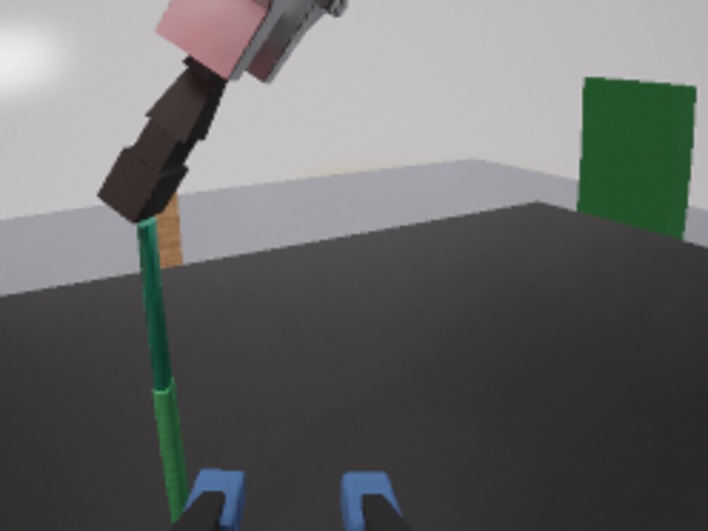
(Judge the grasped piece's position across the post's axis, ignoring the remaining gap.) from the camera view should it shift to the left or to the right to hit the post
to the right
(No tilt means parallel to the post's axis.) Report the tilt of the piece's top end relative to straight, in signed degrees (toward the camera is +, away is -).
+14.3°
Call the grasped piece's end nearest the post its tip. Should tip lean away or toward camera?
toward
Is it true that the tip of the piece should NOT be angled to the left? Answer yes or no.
yes
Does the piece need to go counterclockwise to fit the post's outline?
Yes
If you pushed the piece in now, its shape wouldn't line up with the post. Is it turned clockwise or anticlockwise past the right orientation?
It's turned clockwise past it.
